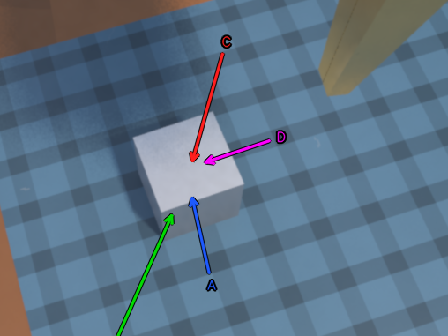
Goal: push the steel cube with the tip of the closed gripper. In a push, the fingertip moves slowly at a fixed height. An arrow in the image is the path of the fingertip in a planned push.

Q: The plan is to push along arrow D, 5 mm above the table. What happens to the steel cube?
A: It slides, and turns counterclockwise by about 5° (seen from above).
